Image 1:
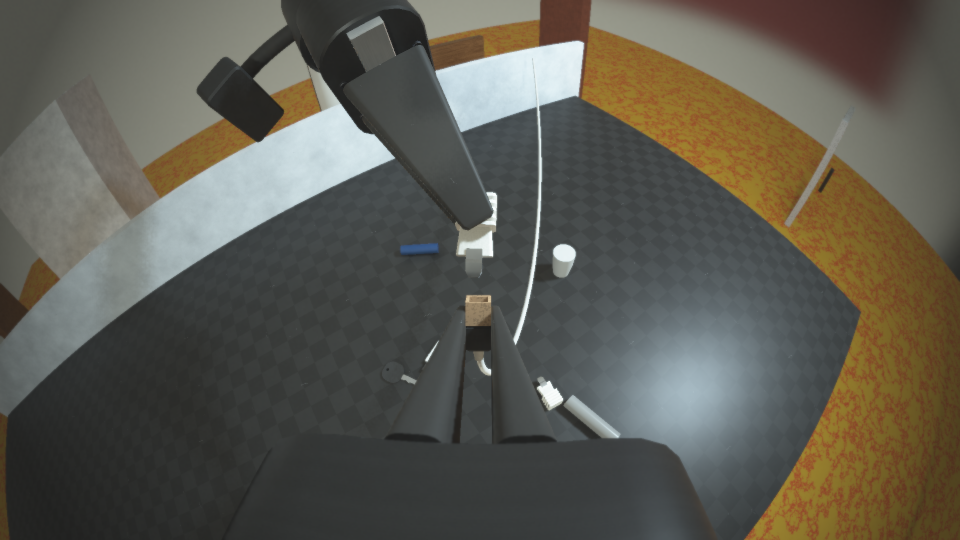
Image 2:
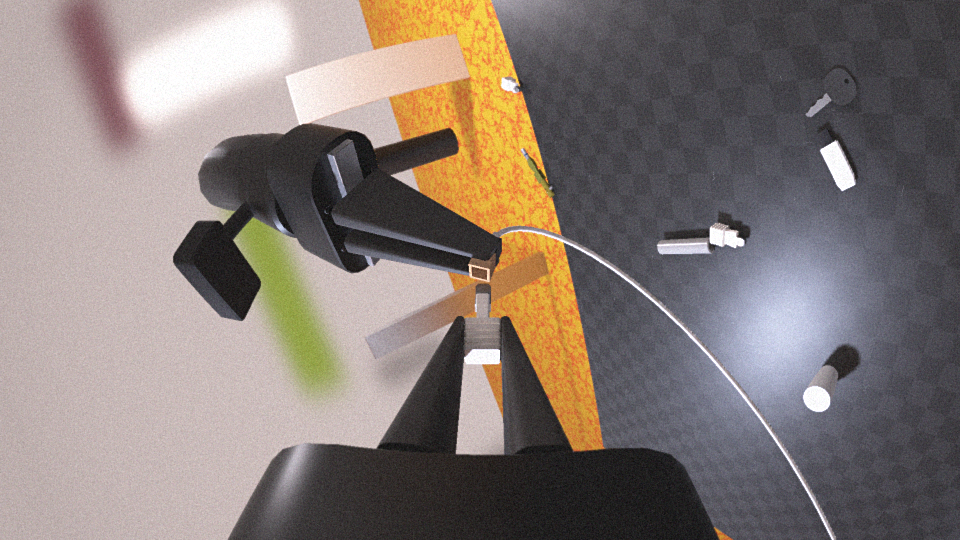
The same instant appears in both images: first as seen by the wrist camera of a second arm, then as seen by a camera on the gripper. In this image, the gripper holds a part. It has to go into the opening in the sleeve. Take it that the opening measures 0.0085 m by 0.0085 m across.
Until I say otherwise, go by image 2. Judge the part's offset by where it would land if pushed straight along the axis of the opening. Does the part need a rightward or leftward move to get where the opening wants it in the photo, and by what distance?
Leftward, 4.5 mm
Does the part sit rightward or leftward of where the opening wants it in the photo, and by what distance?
Rightward, 4.5 mm
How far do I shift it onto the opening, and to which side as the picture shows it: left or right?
4.5 mm to the left
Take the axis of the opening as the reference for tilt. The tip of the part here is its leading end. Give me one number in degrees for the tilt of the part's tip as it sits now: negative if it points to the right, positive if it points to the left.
+18°
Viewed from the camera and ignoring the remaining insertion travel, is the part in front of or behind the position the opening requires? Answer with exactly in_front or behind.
in_front
